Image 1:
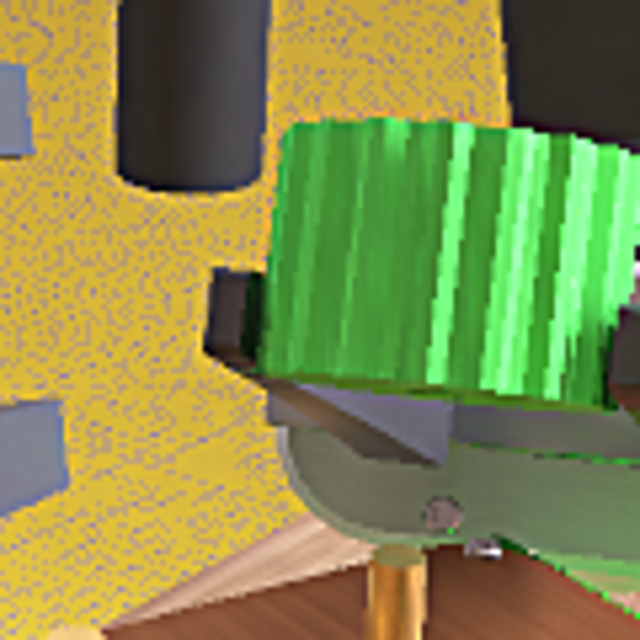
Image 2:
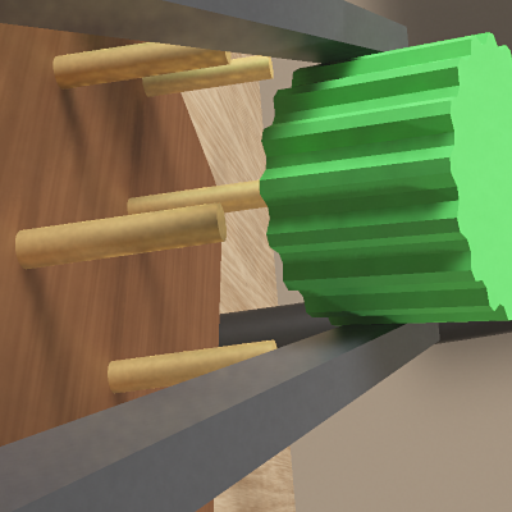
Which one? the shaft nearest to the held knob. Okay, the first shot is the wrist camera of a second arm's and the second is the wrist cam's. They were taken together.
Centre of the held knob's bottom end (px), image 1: x=433, y=392
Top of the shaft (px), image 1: x=398, y=556
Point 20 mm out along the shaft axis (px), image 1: x=411, y=360
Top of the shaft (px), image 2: x=221, y=222
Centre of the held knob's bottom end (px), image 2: x=333, y=194
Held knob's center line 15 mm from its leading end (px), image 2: x=440, y=182
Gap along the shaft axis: 1.56 cm
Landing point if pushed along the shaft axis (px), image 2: x=214, y=211
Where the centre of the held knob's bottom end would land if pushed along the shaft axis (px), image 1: x=422, y=542
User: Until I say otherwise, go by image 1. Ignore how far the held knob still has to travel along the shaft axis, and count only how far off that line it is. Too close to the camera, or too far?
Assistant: Too far.
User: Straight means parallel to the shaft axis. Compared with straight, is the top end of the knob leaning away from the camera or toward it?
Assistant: Away
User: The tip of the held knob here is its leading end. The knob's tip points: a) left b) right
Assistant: a
